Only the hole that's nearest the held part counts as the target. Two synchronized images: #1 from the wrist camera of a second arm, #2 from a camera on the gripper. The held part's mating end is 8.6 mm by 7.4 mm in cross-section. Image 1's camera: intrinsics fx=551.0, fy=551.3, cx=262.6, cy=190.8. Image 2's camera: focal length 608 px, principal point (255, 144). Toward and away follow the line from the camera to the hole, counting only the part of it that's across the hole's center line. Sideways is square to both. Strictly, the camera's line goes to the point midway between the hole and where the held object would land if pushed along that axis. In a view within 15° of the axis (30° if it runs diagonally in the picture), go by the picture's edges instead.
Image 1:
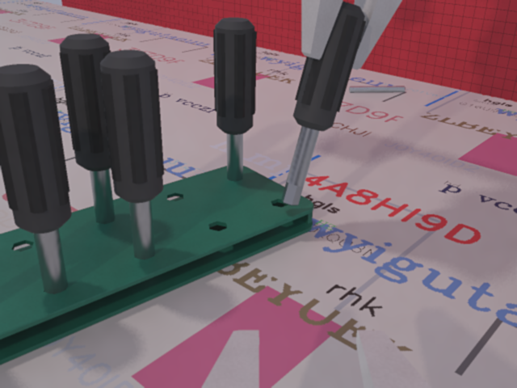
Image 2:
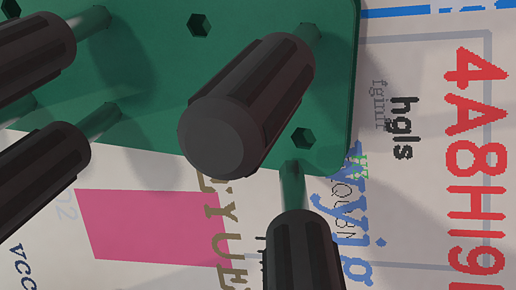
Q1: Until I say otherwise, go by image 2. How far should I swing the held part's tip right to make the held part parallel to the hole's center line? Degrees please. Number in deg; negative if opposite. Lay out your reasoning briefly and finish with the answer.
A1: Tip at (291, 169)
50 mm back along its center line: (300, 257)
If it were straight, that would be at (245, 253)
The difference has a component of 50.8 px right
At about 3.68 px/mm, that's 50.8 / 3.68 = 13.8 mm
Its rear end leans asin(13.8 / 50) = 16° that way, so its tip points left
Answer: +16

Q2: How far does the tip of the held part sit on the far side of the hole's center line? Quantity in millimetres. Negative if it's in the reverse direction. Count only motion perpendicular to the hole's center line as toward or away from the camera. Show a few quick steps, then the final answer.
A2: Image 2: tip at (291, 169), hole at (303, 138)
Image 1: tip at (289, 203), hole at (279, 203)
Let g be the gap along the axis, d the offset away from image 2's camera, and s the offset to the right in image 2
s ≈ 1.4 mm
In image 2 it looks 11.3 mm out along the axis: 0.48 g + 0.88 d - 0.01 s = 11.3
In image 1 it looks 0.1 mm out along the axis: 0.89 g - 0.44 d + 0.15 s = 0.1
Solving: g = 4.9 mm, d = 10.2 mm
Answer: +10.2

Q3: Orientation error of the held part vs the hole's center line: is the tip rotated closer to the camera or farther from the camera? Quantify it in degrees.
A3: farther, 7°

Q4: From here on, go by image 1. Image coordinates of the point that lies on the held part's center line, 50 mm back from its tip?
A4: (318, 99)

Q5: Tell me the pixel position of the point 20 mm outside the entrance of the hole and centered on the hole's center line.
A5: (281, 165)

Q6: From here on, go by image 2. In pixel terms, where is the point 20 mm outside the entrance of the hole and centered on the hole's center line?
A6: (288, 165)

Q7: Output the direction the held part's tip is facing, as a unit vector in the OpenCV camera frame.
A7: [0.00, -0.45, 0.89]

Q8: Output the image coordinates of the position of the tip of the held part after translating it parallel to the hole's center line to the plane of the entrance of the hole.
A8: (294, 162)

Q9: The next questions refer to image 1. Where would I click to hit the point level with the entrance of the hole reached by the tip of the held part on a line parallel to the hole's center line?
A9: (288, 212)

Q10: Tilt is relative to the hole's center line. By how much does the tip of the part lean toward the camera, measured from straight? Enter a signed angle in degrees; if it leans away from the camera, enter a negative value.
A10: 12°

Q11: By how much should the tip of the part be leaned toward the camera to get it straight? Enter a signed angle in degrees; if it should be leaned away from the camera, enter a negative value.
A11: -12°

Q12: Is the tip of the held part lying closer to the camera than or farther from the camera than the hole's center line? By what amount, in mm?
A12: closer, 9.2 mm

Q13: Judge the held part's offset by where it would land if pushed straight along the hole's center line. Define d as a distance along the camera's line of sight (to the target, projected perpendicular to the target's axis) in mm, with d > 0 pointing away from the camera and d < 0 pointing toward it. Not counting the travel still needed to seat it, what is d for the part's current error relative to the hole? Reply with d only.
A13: -9.2
